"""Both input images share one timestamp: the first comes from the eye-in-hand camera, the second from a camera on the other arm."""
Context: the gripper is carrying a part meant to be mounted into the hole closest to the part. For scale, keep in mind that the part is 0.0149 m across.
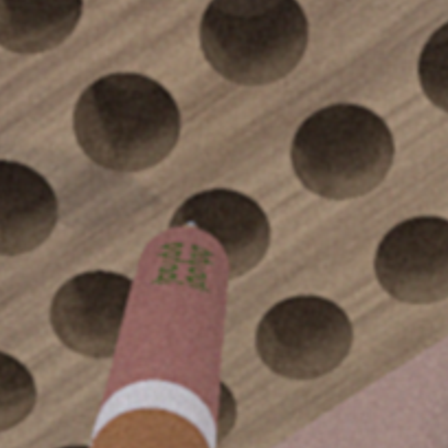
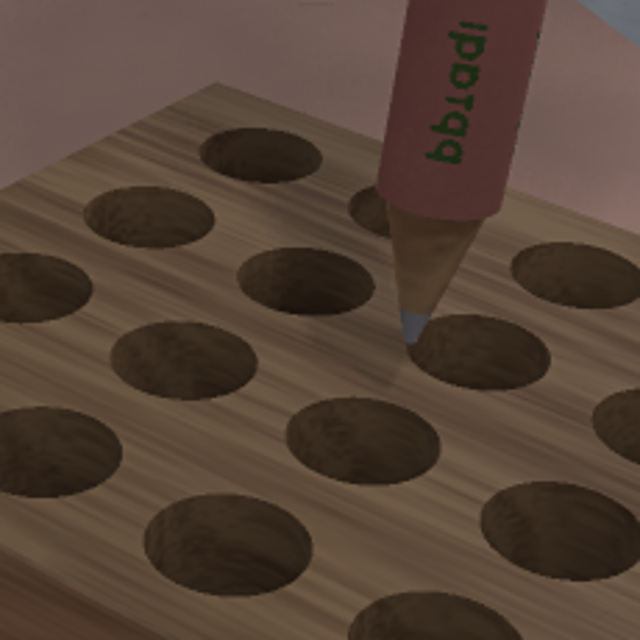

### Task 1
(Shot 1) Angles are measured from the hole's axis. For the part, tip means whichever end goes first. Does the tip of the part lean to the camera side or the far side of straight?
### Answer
It leans to the far side, by 4°.

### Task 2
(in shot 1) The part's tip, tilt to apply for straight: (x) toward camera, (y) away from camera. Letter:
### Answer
x

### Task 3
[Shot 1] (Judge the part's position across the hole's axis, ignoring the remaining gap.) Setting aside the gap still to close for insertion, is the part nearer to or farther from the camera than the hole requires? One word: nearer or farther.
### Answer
nearer

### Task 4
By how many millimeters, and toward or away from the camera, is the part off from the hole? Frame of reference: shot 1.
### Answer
7.0 mm toward the camera.

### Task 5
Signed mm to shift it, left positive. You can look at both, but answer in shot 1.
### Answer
-5.1 mm

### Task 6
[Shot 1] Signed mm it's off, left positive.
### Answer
5.1 mm

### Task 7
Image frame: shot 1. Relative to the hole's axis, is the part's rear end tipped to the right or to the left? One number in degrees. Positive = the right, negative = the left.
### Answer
-3

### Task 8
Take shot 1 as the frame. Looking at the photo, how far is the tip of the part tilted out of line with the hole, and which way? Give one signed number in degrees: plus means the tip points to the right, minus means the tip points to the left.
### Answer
3°

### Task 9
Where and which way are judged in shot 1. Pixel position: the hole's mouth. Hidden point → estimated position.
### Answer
(219,235)

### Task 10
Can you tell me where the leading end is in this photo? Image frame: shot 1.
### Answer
(191,226)

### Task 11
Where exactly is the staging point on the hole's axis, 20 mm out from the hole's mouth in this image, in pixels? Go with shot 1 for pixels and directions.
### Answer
(221,287)

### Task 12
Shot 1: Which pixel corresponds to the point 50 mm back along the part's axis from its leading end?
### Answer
(167,362)

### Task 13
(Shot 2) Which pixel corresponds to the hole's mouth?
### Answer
(362,440)

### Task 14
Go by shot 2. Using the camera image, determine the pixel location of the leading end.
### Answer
(409,340)

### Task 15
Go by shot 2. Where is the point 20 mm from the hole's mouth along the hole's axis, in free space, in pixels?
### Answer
(382,295)

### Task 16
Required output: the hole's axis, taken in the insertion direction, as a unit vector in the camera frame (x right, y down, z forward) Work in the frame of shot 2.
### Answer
[-0.05, 0.72, 0.69]

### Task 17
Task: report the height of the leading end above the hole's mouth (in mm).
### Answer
10.2 mm

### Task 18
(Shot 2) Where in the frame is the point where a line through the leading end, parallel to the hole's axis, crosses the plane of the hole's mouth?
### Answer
(399,411)

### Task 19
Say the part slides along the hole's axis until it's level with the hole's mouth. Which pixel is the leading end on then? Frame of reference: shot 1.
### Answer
(191,202)
